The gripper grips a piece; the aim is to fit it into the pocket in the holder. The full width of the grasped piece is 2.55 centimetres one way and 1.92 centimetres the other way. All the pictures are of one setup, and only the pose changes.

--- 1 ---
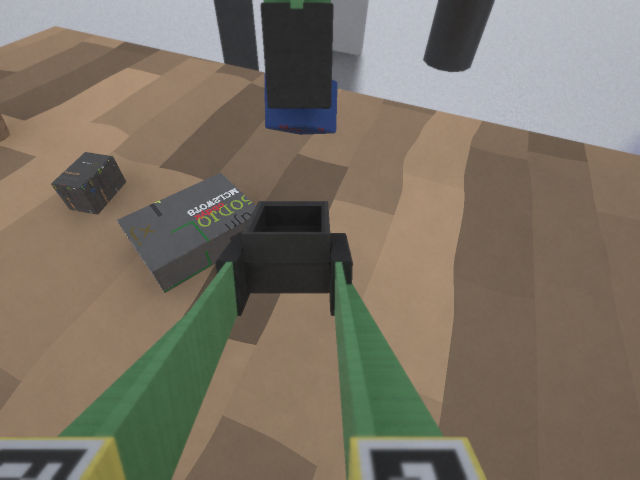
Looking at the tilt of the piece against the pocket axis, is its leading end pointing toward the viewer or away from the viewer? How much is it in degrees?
toward, 13°
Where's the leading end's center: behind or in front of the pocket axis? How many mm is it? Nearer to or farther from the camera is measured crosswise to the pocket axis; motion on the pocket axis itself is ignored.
behind, 14.2 mm
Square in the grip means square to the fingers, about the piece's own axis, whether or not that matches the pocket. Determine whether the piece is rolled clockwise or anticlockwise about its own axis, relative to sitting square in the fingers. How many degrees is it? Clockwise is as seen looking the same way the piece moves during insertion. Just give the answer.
clockwise, 32°
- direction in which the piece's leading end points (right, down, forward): [-0.02, 0.98, 0.20]
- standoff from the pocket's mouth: 32.7 mm

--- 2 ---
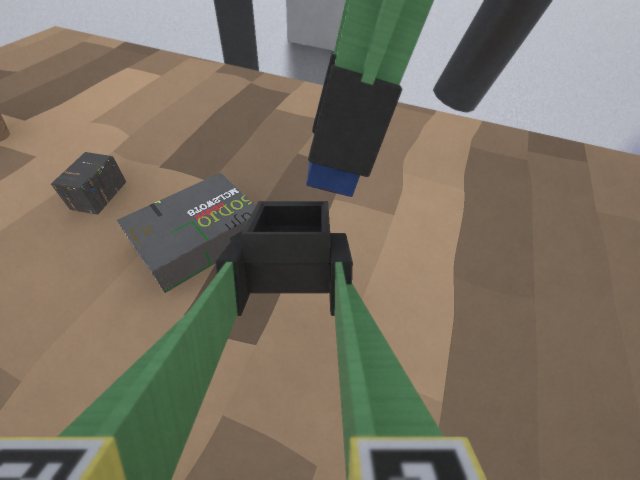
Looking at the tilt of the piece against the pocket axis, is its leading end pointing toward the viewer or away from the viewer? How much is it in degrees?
away, 11°
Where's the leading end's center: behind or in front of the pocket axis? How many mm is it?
behind, 7.4 mm
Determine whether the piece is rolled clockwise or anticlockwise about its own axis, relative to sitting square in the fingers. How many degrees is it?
0°
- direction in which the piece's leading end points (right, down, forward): [-0.26, 0.79, 0.56]
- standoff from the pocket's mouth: 13.7 mm

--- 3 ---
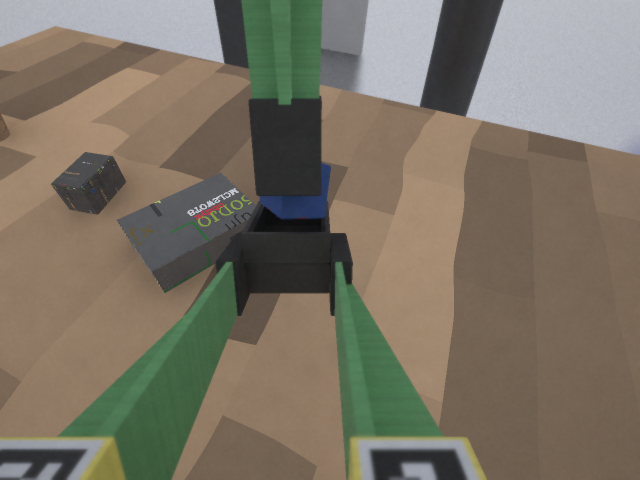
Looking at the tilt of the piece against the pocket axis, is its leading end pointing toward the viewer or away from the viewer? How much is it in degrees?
toward, 5°
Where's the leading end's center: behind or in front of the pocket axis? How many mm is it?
in front, 0.2 mm
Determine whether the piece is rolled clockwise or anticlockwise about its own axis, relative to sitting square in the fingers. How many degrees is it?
anticlockwise, 27°
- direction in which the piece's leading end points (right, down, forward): [-0.12, 0.94, 0.32]
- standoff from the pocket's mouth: 2.0 mm

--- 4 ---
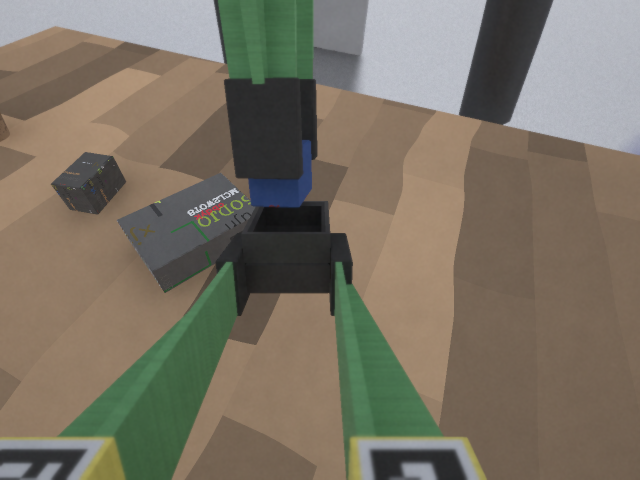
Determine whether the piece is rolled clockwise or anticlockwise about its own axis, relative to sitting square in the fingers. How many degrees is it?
clockwise, 1°
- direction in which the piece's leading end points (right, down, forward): [0.02, 0.91, 0.42]
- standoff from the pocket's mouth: 7.8 mm

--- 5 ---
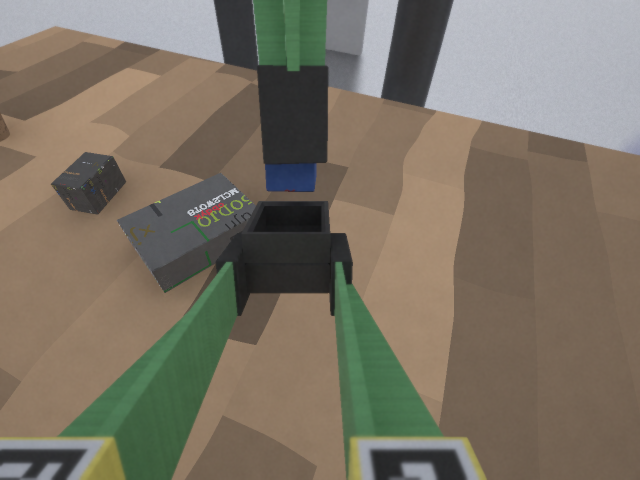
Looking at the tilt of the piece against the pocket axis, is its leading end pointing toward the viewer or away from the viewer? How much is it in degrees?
toward, 1°
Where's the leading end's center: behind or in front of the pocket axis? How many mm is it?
behind, 7.3 mm
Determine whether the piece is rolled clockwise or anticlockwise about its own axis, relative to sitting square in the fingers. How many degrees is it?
clockwise, 9°
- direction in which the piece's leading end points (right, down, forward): [-0.01, 0.91, 0.41]
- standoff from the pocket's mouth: 11.6 mm

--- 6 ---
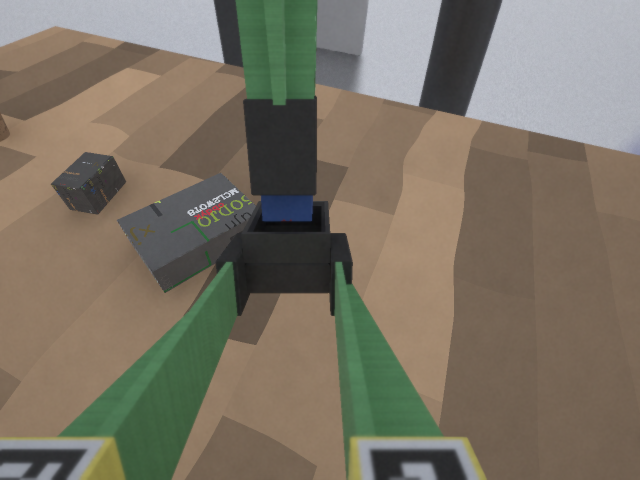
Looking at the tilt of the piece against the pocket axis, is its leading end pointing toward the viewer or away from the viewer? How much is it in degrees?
0°
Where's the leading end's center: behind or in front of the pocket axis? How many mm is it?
0.0 mm
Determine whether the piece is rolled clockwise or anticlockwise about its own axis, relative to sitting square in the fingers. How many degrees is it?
0°
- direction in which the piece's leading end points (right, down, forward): [0.00, 0.91, 0.42]
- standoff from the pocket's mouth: 1.8 mm
